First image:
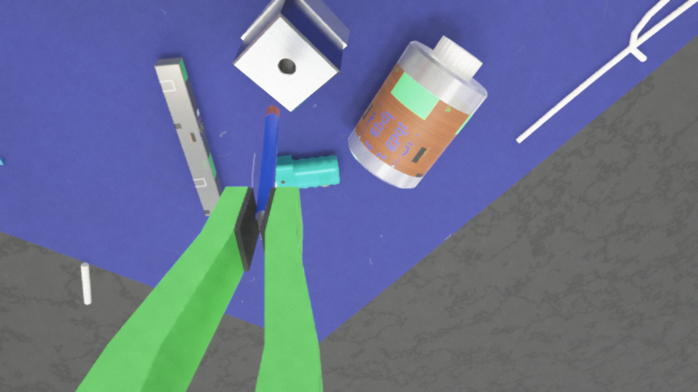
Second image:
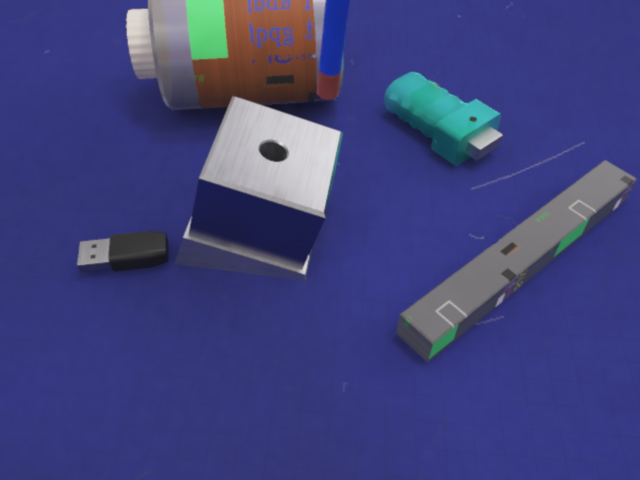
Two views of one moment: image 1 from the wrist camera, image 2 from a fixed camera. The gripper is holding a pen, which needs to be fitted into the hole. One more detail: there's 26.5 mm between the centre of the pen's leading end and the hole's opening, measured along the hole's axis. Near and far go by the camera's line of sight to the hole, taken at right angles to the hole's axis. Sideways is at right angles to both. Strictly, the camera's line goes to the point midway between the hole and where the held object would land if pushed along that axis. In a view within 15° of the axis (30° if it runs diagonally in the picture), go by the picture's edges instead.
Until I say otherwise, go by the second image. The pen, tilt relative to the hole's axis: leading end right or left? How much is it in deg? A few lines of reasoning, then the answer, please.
Leading end at (327, 95)
30 mm back along its center line: (336, 10)
If it were straight, that would be at (355, 16)
The difference has a component of 20.2 px left
At about 3.39 px/mm, that's 20.2 / 3.39 = 6.0 mm
Its rear end leans asin(6.0 / 30) = 12° that way, so its leading end points right
=> 12° right

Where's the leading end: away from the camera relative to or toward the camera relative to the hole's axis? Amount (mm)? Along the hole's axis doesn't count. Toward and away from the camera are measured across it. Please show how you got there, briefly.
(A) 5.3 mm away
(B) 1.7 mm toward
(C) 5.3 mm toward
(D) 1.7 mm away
The second image: leading end at (327, 95), hole at (273, 150)
The first image: leading end at (272, 110), hole at (286, 67)
Let g be the gap along the axis, d the offset away from the second image's camera, and s the offset to the right in the second image
s ≈ 11.3 mm
In the second image it looks 22.8 mm out along the axis: 0.74 g + 0.68 d - 0.02 s = 22.8
In the first image it looks -0.5 mm across the axis (right is positive): 0.89 d - 0.46 s = -0.5
Solving: g = 26.3 mm, d = 5.3 mm
=> A

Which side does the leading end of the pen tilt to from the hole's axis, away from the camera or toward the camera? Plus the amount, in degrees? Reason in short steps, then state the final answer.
Leading end at (327, 95)
30 mm back along its center line: (336, 10)
If it were straight, that would be at (355, 16)
The difference has a component of 0.5 px away from the camera
At about 1.76 px/mm, that's 0.5 / 1.76 = 0.3 mm
Its rear end leans asin(0.3 / 30) = 1° that way, so its leading end points toward the camera
=> 1° toward
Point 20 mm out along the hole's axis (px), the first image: (281, 86)
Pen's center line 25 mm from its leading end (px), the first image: (271, 133)
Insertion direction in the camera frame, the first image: [0.05, -0.74, 0.67]
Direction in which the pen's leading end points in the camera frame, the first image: [-0.11, -0.65, 0.75]
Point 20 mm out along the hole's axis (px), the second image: (286, 108)
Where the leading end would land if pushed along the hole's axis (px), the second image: (306, 151)
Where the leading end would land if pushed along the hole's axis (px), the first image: (280, 84)
